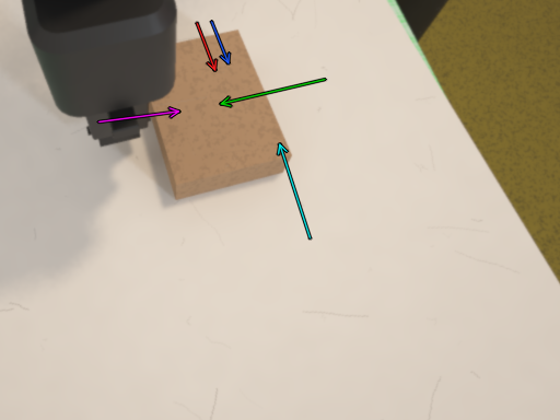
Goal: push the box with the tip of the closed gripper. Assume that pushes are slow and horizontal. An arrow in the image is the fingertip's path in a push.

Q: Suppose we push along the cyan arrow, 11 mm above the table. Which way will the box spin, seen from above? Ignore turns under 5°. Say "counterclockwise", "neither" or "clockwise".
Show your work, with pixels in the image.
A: The push goes from (310, 238) to (279, 144).
In the image, it goes mostly up.
The center of mass is at (208, 111).
The push's line passes right of the center of mass.
Pushing up, right of the center of mass, turns it counterclockwise.
Answer: counterclockwise
